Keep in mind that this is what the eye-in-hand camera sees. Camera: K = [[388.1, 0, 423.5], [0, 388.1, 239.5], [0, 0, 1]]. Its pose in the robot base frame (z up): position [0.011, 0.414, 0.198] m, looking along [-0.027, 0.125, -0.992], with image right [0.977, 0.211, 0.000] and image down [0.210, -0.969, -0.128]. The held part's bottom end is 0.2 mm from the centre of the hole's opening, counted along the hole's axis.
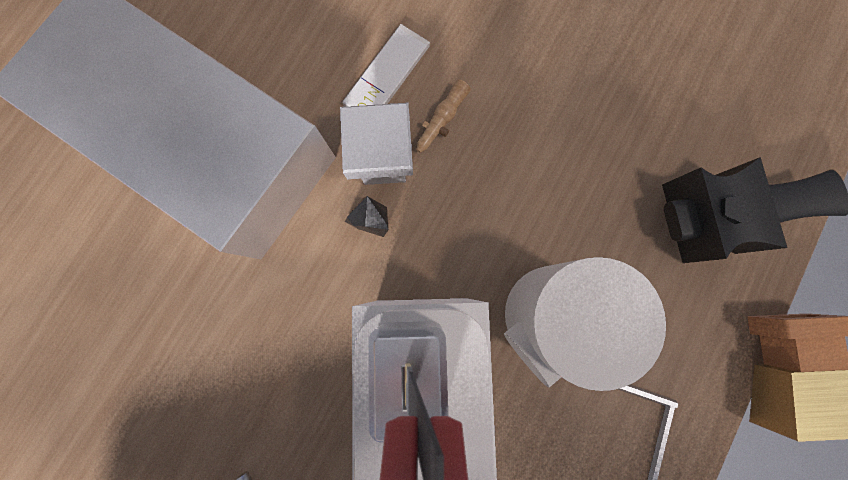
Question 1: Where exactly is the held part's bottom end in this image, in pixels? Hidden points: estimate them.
(407, 382)
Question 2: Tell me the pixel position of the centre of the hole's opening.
(407, 388)
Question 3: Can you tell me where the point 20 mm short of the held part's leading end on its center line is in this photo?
(414, 406)
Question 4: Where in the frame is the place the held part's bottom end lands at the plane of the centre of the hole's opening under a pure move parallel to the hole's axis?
(407, 382)
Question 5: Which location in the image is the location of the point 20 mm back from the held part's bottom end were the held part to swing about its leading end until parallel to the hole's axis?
(403, 406)
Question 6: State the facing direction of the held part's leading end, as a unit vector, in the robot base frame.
[-0.10, -0.02, -0.99]
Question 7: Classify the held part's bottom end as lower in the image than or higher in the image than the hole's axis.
Higher
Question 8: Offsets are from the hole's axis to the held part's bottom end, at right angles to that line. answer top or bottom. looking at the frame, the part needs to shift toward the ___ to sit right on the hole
bottom
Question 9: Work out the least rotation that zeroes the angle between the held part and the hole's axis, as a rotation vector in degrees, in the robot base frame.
[1, -6, 0]
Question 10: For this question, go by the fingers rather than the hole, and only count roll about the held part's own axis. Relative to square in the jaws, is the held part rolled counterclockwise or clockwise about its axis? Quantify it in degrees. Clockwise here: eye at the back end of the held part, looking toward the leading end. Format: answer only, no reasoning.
0°
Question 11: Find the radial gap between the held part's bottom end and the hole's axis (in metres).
0.0014
